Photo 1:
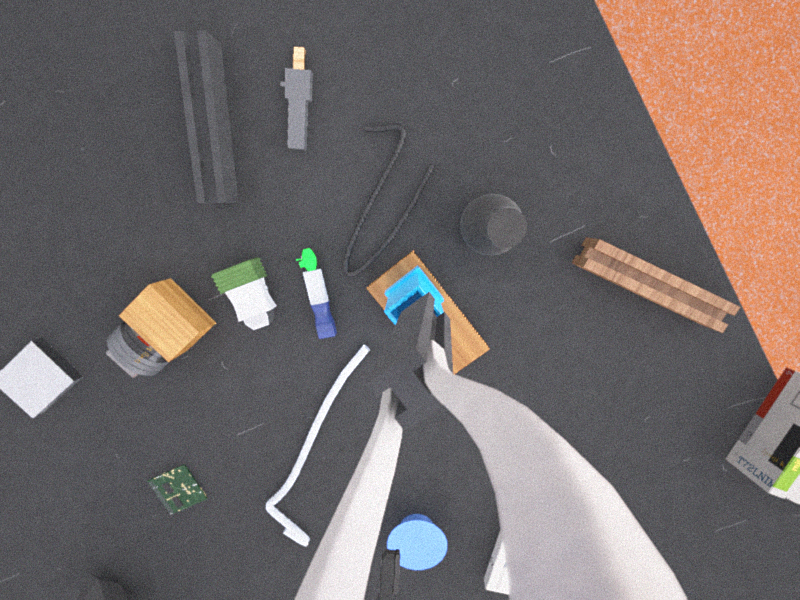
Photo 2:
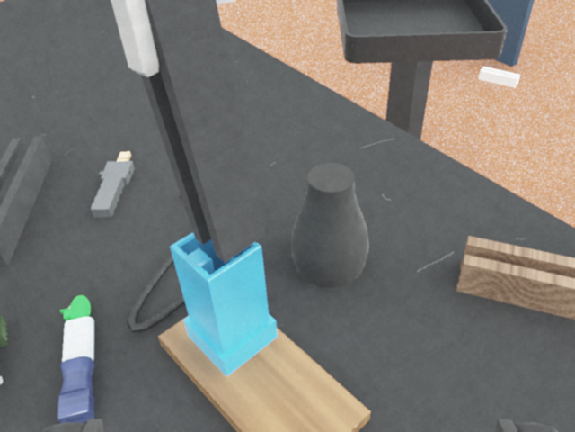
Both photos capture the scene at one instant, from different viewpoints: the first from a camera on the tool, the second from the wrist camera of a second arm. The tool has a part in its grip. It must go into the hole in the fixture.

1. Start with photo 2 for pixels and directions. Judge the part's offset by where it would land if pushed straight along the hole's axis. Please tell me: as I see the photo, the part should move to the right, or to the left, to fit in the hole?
To the left
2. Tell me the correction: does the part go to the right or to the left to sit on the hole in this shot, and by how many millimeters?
To the left, 6 millimeters
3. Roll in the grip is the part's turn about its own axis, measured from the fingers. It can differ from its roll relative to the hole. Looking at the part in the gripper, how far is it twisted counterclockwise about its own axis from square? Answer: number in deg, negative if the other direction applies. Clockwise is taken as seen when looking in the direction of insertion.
-11
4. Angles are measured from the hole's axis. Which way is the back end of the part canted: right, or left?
It's canted left.
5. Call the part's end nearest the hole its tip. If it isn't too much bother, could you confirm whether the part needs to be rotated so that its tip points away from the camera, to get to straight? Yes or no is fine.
Yes
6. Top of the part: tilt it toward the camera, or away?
Toward
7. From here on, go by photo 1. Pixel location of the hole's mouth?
[415, 315]
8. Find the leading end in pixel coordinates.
[425, 315]
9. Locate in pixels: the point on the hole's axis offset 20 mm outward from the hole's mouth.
[415, 326]
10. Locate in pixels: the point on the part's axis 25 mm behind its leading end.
[423, 327]
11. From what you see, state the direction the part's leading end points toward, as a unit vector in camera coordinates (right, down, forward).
[0.11, -0.19, 0.97]
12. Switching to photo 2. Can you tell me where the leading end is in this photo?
[230, 236]
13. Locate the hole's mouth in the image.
[215, 245]
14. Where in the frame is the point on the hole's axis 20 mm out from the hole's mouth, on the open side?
[207, 203]
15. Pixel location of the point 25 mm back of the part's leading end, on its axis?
[214, 181]
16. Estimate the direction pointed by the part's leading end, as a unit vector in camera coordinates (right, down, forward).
[0.12, 0.75, 0.65]
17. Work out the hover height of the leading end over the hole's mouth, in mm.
3
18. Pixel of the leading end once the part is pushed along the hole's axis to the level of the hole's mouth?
[231, 242]
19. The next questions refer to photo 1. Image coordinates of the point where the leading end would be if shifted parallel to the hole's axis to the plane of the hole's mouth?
[425, 313]
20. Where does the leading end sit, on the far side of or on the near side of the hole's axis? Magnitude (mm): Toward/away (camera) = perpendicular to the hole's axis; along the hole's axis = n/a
1 mm to the near side
